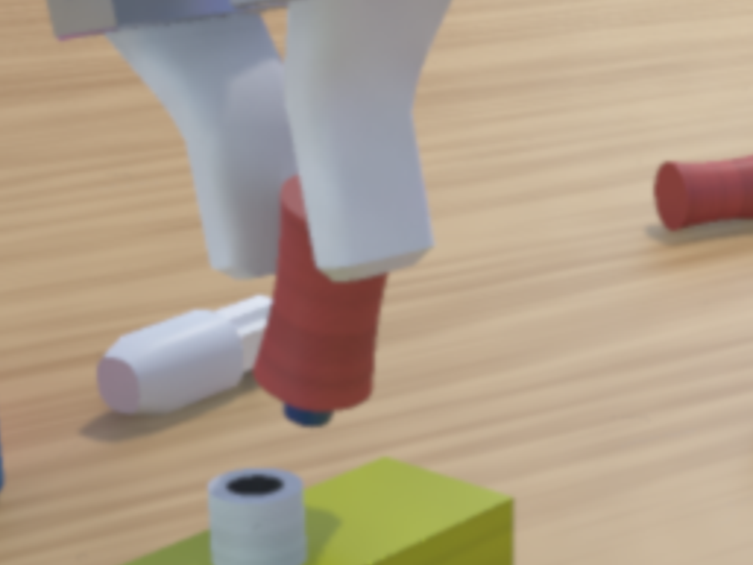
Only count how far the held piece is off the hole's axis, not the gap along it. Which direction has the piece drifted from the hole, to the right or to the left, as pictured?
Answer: It has drifted to the right.

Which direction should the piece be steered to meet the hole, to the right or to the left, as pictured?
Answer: It should be steered to the left.

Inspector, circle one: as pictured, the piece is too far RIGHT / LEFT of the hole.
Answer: Right

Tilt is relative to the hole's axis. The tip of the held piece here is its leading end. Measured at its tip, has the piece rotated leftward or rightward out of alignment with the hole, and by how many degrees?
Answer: Leftward, 10°

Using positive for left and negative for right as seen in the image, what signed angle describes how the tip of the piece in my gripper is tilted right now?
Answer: 10°

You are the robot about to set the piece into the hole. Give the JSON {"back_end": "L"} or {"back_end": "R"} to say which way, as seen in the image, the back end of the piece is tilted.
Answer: {"back_end": "R"}

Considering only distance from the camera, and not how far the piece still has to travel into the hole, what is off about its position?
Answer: It is too far from the camera

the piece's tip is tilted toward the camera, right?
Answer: no
